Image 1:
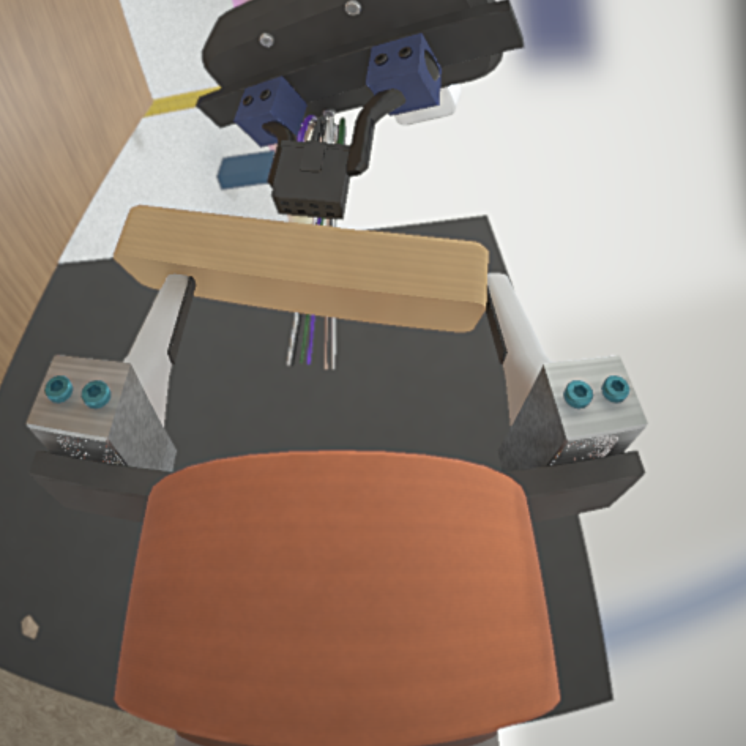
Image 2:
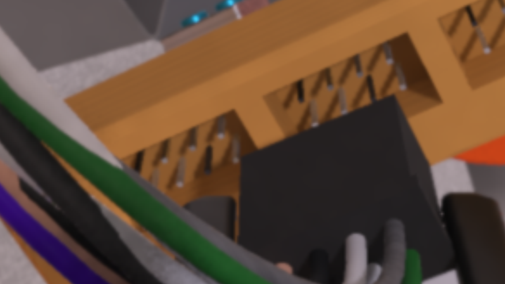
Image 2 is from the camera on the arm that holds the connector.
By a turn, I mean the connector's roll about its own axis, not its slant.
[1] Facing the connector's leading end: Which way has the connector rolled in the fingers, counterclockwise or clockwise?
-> clockwise
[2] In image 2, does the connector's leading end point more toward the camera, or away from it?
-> away
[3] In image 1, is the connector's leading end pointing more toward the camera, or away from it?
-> toward
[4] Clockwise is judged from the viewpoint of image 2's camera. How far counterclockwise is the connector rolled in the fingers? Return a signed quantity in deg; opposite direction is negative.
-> 25
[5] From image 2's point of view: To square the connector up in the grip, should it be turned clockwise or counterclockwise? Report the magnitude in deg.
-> clockwise, 25°
